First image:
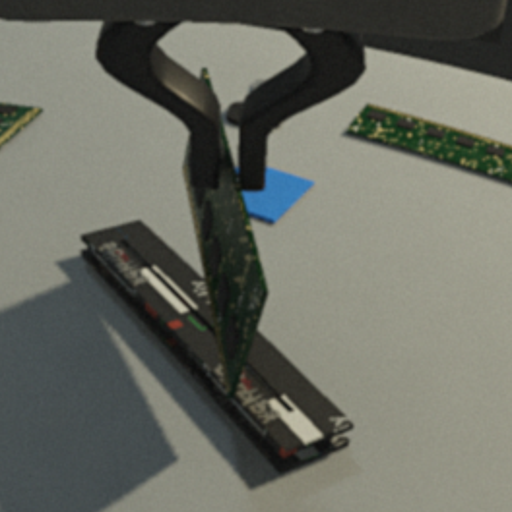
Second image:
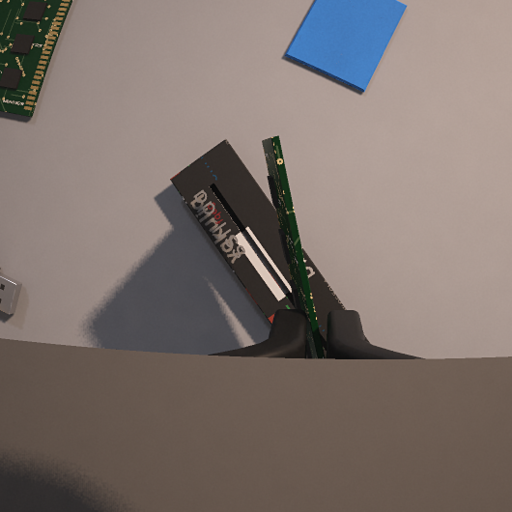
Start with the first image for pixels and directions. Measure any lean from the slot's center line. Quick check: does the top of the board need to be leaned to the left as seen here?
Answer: Yes.
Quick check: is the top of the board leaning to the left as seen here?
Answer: No.
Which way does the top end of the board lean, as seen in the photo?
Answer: Right
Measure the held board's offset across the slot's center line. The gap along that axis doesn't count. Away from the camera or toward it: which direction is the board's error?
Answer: Away from the camera.
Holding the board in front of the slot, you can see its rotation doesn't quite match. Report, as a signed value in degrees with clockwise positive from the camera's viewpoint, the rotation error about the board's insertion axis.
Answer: +23 degrees
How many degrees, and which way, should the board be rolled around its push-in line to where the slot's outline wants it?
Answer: 23° counterclockwise.
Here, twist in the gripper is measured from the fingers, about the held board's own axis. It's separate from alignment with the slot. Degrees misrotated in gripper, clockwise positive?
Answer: -12°
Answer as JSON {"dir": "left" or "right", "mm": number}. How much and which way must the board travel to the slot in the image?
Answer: {"dir": "left", "mm": 1.0}
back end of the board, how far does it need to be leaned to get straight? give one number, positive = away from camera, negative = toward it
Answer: +10°
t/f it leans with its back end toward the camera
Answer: true
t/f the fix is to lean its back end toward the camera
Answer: false
